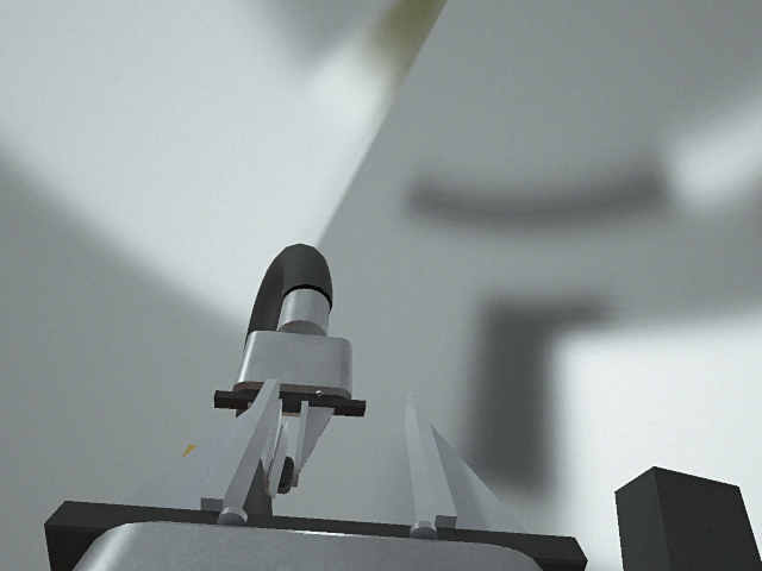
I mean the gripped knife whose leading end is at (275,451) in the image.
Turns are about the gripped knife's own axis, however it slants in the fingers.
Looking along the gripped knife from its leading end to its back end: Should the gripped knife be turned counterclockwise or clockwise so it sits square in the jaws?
Counterclockwise
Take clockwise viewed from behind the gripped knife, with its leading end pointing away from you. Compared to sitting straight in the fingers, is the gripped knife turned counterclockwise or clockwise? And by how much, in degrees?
Counterclockwise, 7°
